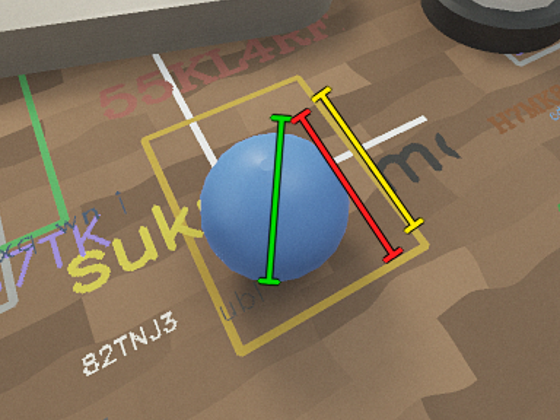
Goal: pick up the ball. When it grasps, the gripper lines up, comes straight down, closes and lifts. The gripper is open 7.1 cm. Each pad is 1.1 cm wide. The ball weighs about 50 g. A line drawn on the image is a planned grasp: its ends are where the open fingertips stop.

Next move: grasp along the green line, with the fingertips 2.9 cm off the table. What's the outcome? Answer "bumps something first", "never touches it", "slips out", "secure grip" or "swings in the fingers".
secure grip
